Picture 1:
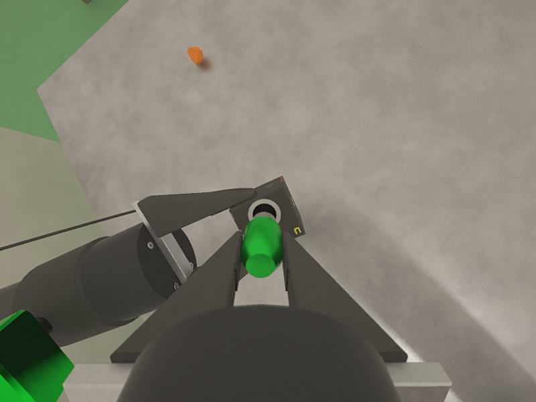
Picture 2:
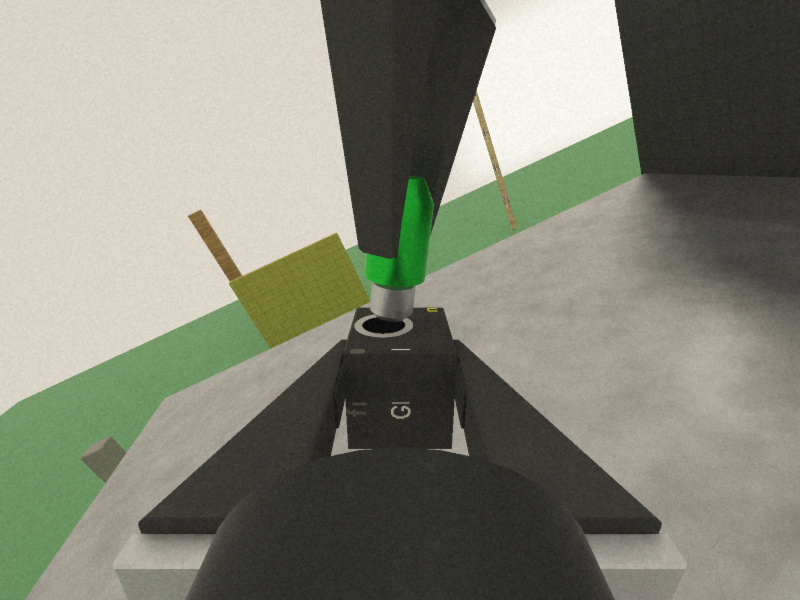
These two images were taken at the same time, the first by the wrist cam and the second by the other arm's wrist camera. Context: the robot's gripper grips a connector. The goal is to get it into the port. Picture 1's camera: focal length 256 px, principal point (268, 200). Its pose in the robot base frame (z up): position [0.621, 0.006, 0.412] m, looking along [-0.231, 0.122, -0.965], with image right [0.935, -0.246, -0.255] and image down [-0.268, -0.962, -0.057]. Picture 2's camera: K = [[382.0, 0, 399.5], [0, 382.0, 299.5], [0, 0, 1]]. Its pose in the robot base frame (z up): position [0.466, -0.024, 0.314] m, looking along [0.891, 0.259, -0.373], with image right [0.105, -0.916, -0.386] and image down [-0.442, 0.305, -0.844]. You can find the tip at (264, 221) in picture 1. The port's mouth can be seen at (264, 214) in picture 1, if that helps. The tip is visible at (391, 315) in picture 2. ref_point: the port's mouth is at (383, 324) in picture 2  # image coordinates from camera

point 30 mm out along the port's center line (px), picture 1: (261, 234)
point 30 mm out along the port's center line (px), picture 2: (382, 238)
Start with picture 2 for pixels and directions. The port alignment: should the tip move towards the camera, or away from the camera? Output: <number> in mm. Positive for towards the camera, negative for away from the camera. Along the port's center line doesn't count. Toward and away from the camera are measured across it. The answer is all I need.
-1
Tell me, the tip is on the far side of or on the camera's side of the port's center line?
camera's side
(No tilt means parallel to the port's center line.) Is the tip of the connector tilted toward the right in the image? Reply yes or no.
no
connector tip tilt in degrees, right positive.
-5.1
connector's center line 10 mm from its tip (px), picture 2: (393, 287)
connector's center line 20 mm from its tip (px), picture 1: (262, 237)
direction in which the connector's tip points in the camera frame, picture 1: [0.02, -0.37, 0.93]
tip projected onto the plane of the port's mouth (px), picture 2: (391, 326)
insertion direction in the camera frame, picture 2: [0.00, 0.94, 0.34]
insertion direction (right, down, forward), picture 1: [0.03, -0.28, 0.96]
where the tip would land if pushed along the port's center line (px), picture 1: (264, 219)
